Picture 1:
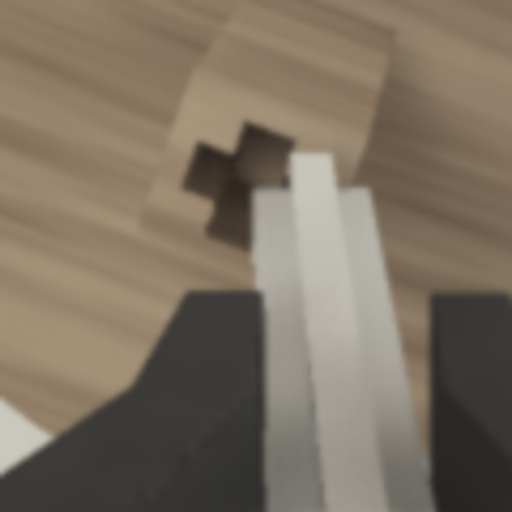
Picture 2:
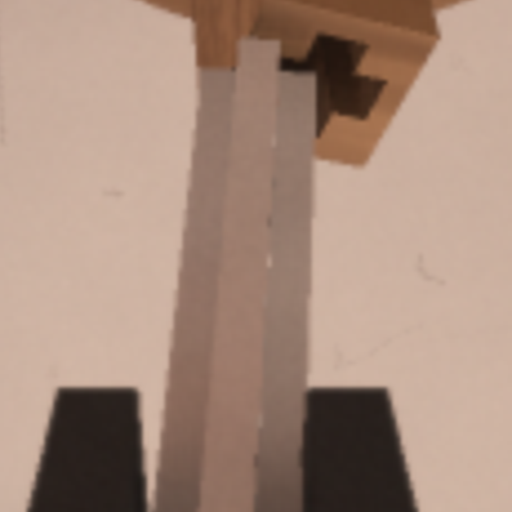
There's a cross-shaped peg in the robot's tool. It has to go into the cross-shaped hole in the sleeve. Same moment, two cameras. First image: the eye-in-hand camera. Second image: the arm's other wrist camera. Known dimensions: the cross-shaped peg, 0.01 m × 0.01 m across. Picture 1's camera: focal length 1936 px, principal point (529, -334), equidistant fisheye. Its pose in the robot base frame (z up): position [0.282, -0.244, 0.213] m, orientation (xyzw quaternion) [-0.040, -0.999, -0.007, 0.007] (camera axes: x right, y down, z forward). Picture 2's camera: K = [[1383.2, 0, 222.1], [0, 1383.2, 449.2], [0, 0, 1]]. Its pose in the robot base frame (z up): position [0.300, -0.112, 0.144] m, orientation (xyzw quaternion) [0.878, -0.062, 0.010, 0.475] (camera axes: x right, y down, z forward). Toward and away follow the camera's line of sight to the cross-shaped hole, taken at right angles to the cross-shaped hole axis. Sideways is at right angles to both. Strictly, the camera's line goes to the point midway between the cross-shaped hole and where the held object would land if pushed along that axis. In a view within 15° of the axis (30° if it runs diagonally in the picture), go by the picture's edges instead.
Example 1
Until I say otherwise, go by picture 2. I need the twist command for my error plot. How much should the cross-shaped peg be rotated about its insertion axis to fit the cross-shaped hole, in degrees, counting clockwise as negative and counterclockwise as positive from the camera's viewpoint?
-19°
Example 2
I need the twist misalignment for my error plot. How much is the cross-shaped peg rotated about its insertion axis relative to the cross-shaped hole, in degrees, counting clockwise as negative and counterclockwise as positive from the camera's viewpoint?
19°
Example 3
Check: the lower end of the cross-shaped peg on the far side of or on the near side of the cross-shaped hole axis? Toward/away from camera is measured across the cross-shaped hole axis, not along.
Near side
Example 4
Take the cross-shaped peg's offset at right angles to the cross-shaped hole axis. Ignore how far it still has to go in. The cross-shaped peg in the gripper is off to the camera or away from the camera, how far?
To the camera, 2.1 mm.
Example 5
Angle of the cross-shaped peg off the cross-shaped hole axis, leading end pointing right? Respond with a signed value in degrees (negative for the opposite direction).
7
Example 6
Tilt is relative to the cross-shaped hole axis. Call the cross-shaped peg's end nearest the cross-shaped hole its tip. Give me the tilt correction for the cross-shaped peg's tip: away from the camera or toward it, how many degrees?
Toward the camera, 6°
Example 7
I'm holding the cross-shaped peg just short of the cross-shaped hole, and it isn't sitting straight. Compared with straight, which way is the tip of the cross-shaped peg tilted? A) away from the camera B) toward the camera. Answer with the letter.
A
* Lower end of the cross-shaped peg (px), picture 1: (311, 207)
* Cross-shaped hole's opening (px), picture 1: (249, 188)
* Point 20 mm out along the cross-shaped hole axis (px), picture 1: (217, 259)
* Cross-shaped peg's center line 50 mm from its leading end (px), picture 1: (345, 492)
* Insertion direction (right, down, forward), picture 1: [-0.01, -0.01, 1.00]
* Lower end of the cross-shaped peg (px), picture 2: (258, 87)
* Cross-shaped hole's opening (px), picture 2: (318, 87)
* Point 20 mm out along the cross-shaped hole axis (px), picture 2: (347, 258)
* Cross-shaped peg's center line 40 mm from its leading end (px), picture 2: (233, 446)
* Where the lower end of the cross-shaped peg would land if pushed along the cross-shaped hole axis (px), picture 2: (257, 79)
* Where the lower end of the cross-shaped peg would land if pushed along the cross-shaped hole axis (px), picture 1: (312, 204)
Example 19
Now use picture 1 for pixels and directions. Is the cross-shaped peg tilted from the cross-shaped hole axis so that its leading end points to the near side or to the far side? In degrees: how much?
Near side, 1°
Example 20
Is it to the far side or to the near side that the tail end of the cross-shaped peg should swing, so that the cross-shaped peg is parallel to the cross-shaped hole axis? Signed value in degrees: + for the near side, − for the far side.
1
